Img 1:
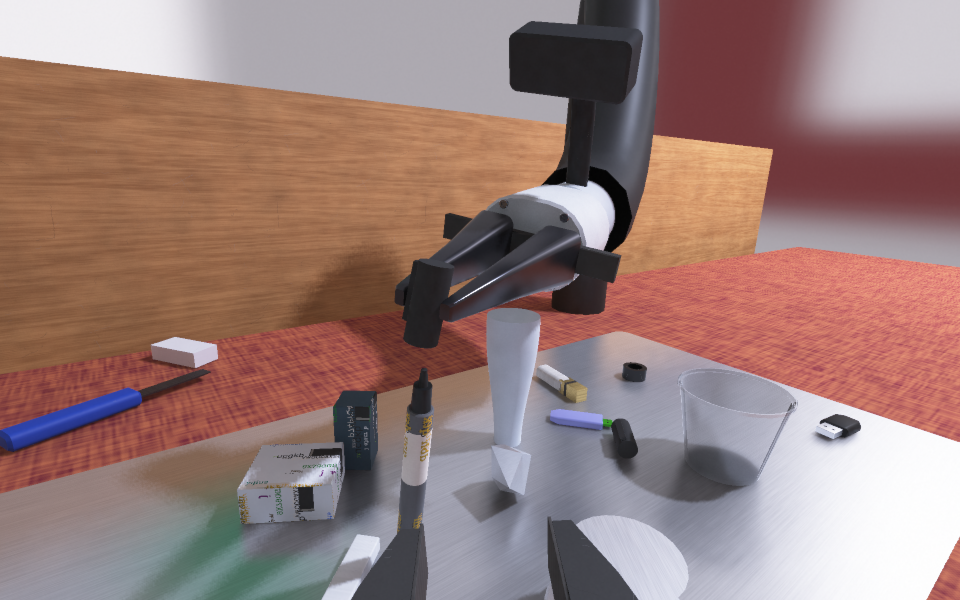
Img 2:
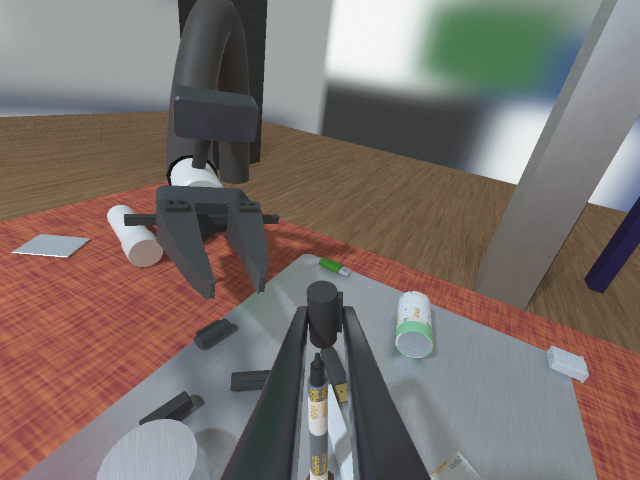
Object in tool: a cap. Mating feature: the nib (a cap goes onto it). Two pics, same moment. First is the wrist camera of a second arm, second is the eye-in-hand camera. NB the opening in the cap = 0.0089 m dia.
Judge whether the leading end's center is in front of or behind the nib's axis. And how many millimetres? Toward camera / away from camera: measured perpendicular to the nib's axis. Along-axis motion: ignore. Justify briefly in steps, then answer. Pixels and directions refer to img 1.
Img 1: leading end at (420, 341), nib at (424, 369)
Img 2: leading end at (323, 337), nib at (317, 354)
Let g be the gap along the axis, d the offset away from img 1's camera, and s the offset to the right in img 1
s ≈ -2.4 mm
In img 1 it looks 9.8 mm out along the axis: 0.85 g + 0.53 d = 9.8
In img 2 it looks 7.3 mm out along the axis: 0.71 g - 0.62 d - 0.33 s = 7.3
Solving: g = 10.5 mm, d = 1.6 mm
Final answer: 1.6 mm behind

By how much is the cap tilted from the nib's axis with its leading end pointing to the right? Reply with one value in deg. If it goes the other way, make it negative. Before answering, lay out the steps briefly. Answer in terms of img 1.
Leading end at (420, 341)
20 mm back along its center line: (431, 289)
If it were straight, that would be at (424, 291)
The difference has a component of 6.3 px to the right
At about 2.85 px/mm, that's 6.3 / 2.85 = 2.2 mm
Its back end leans asin(2.2 / 20) = 6° that way, so its leading end points to the left
Final answer: -6

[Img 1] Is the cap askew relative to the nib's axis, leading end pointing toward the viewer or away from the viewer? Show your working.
If it were straight, the cap would be seen about 61° from end-on
It's seen about 71° from end-on
Its back end leans 71 - 61 = 10° away from the viewer, so its leading end points toward the viewer
Final answer: toward
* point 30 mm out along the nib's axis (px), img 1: (431, 295)
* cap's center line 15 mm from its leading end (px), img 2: (322, 315)
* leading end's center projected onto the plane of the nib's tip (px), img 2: (323, 354)
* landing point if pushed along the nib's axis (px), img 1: (418, 366)

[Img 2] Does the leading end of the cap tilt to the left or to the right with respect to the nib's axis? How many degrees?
1 degree right
